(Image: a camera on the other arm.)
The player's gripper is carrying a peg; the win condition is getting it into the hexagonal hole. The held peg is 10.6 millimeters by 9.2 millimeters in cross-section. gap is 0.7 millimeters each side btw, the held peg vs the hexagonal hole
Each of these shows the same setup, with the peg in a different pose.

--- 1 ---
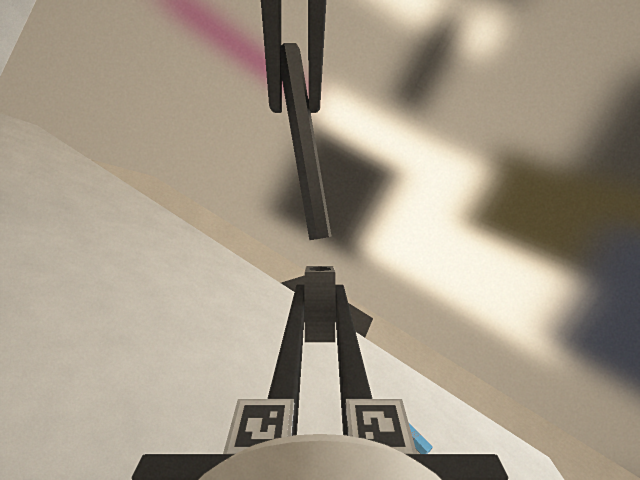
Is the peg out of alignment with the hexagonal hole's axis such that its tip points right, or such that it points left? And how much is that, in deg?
Right, 10 degrees

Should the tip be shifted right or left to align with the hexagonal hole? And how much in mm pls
Left, 0.3 mm

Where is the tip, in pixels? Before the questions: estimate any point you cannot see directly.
(320, 238)

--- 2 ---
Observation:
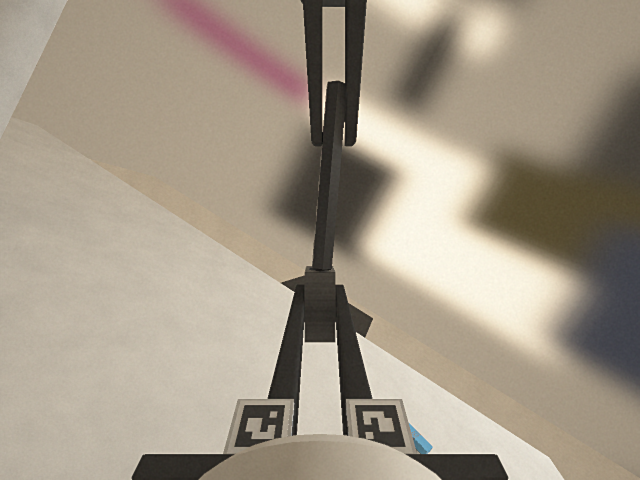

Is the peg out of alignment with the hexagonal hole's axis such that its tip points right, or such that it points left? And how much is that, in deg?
Left, 5 degrees

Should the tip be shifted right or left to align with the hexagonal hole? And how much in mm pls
Left, 0.8 mm

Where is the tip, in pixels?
(321, 267)

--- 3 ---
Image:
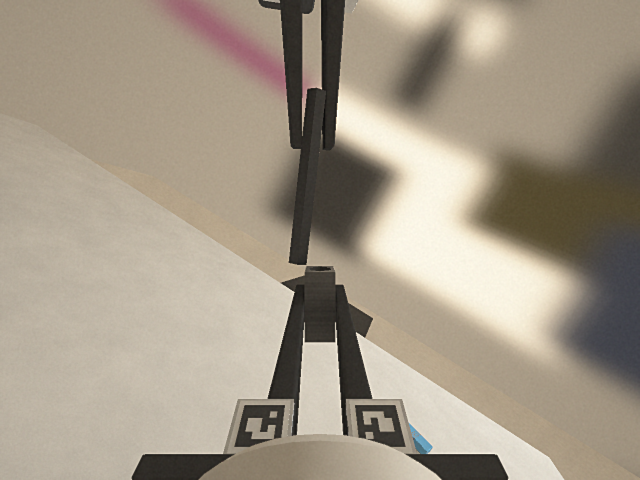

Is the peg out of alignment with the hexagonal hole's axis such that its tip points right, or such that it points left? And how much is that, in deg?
Left, 7 degrees

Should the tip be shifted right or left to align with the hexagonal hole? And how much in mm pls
Right, 11.2 mm

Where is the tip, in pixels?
(297, 263)

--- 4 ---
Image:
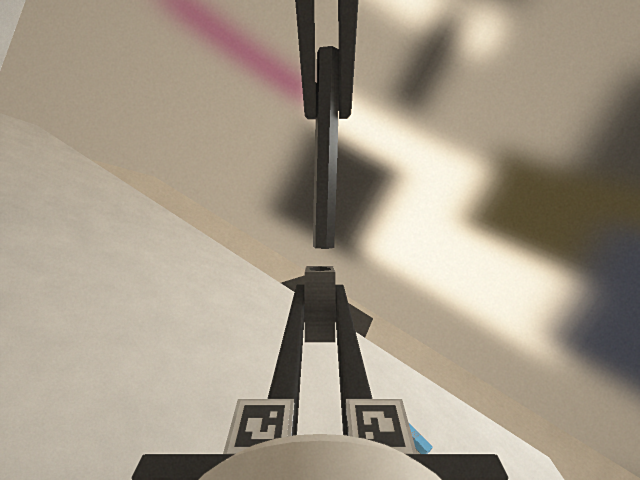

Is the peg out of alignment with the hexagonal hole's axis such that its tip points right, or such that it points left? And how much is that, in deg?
Left, 1 degree

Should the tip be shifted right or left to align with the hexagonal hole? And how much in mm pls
Left, 1.7 mm

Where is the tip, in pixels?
(323, 247)

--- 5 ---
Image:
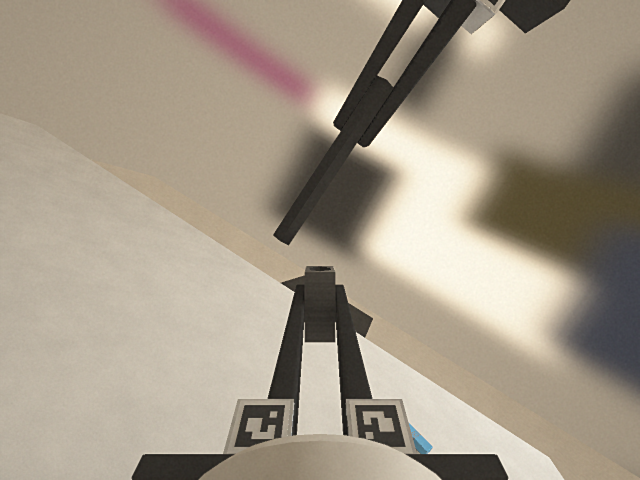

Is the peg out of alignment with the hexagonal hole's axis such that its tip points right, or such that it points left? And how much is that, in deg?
Left, 34 degrees

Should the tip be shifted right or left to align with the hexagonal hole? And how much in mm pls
Right, 18.9 mm

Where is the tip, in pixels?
(281, 239)

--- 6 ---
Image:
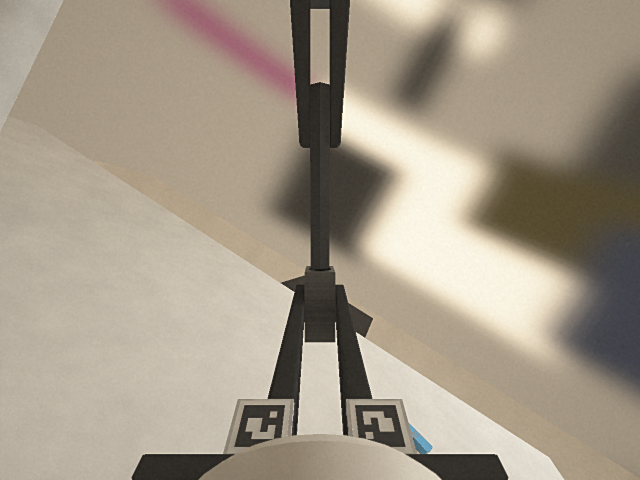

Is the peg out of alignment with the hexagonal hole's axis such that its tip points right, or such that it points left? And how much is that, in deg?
0 degrees

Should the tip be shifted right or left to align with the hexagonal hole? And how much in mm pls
0.0 mm

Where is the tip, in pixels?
(319, 267)

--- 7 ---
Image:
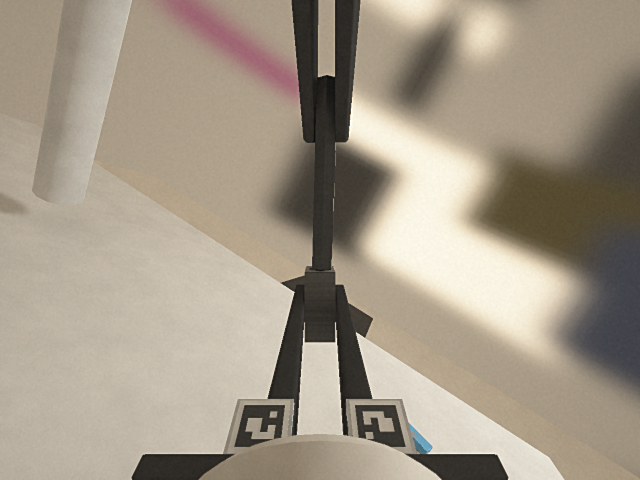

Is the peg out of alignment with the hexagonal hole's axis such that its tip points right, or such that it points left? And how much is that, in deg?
Left, 2 degrees

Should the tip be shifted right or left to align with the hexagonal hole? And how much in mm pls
Left, 1.0 mm

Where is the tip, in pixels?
(322, 267)

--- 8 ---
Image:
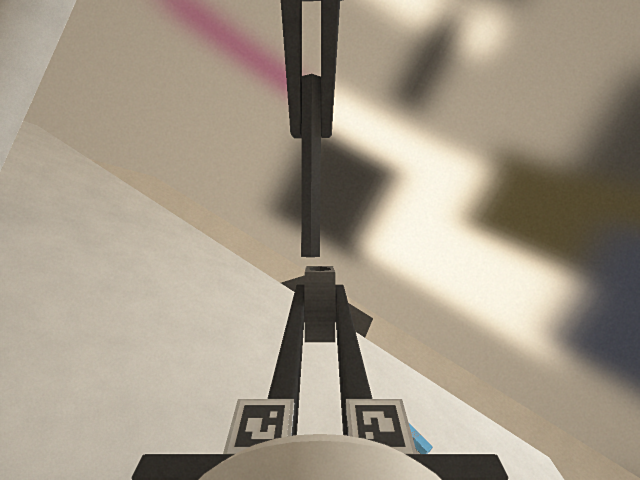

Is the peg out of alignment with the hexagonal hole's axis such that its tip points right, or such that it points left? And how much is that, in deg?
0 degrees

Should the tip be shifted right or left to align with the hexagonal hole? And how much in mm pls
Right, 4.8 mm

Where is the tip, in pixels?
(310, 256)
